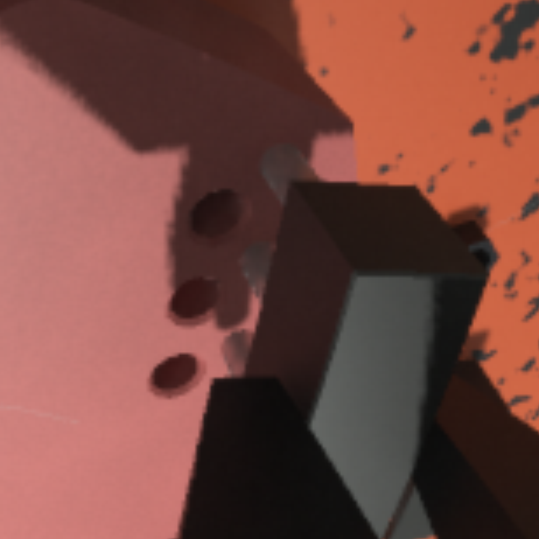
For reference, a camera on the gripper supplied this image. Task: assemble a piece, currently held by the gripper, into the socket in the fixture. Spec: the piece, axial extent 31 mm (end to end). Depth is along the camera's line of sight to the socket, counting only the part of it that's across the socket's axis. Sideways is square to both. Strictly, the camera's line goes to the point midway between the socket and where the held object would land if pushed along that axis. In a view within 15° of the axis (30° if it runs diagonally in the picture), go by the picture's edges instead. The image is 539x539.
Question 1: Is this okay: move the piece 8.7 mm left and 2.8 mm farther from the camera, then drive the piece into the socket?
No. Swing the piece's back end 2.2 deg right and 9.5 deg farther from the camera, pivoting on its leading end. Then make that move, and push it straight in.

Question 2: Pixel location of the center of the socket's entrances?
(197, 302)

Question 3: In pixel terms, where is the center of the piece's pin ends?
(260, 259)

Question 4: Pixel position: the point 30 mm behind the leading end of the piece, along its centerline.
(359, 442)

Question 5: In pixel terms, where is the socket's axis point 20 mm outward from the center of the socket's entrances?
(265, 430)

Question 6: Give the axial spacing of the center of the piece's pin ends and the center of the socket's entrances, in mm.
1.9 mm

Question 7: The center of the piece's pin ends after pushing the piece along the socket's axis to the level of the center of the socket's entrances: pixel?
(253, 248)

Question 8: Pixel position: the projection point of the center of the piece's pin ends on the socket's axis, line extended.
(203, 313)
